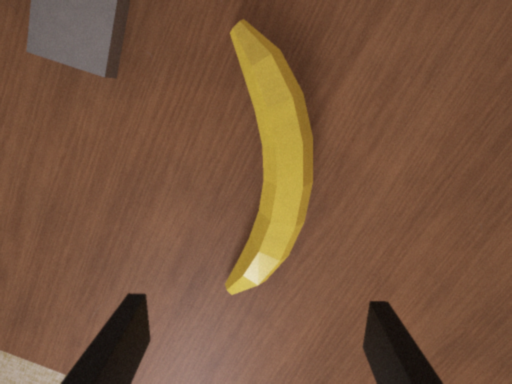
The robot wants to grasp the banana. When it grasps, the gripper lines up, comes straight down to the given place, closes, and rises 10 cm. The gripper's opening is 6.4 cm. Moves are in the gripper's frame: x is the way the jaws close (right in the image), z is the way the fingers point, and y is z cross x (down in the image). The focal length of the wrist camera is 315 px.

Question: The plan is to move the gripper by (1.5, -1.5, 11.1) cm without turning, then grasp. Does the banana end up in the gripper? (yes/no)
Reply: yes

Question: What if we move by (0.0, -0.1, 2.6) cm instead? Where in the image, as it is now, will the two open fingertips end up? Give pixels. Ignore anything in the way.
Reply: (172, 268) and (344, 274)

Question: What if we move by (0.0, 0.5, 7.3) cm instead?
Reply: (197, 230) and (320, 233)

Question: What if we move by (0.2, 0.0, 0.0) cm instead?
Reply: (156, 318) and (374, 325)
